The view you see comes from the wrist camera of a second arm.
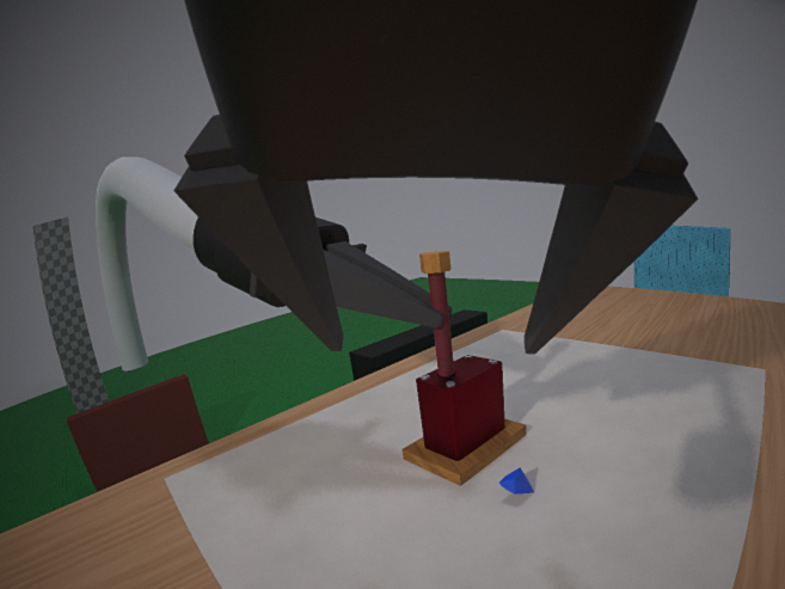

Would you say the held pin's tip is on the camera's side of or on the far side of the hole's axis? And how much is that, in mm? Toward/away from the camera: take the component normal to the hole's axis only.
Hard to tell from this view: probably between 12 mm to the camera's side and 2 mm to the camera's side. A closer look or another angle would help.
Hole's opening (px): x=447, y=373
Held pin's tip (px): x=446, y=375
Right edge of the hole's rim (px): x=455, y=373
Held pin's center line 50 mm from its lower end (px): x=439, y=302
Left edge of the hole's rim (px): x=439, y=374
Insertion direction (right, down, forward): [0.10, 0.95, 0.29]
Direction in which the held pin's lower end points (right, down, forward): [0.10, 0.95, 0.29]
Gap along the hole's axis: 0 mm
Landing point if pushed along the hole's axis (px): x=446, y=375
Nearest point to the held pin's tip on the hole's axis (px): x=447, y=373
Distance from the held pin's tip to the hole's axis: 3 mm
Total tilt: 0 degrees
